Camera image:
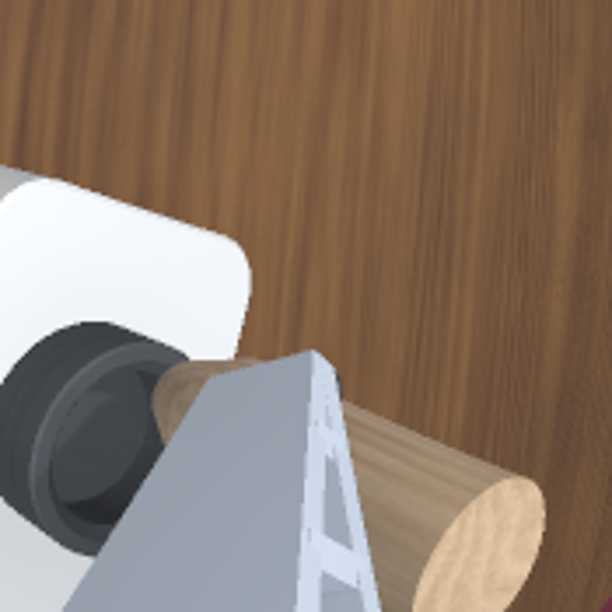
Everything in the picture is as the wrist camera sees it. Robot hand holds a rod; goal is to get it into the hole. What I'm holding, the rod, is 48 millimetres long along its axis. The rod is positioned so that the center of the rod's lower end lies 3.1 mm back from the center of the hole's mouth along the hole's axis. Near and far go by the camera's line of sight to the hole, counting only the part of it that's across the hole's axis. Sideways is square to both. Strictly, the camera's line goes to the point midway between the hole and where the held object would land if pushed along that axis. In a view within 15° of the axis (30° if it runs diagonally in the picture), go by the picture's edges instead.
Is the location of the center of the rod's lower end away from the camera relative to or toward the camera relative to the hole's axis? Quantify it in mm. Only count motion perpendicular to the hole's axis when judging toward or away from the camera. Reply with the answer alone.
away, 0.8 mm

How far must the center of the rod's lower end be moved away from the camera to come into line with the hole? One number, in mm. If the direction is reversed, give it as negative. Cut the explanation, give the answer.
-0.8

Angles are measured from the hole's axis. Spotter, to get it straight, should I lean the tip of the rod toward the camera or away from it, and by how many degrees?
Toward the camera, 9.6°

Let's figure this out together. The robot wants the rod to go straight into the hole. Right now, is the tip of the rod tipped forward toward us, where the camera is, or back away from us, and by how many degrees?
Back away from us, 9.6 degrees.

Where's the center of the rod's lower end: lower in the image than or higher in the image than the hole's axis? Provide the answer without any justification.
higher

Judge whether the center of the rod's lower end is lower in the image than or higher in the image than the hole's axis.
higher

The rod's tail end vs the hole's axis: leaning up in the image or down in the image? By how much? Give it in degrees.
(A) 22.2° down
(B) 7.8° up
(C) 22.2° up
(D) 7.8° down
D

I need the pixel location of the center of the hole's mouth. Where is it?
(132, 454)

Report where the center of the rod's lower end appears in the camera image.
(185, 396)

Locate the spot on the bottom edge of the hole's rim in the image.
(96, 528)

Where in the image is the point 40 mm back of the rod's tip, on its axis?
(414, 532)

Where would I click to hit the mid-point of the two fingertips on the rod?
(332, 426)

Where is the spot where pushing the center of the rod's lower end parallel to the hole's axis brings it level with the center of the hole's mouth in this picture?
(169, 389)

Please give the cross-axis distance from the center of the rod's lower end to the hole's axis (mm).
10.2 mm
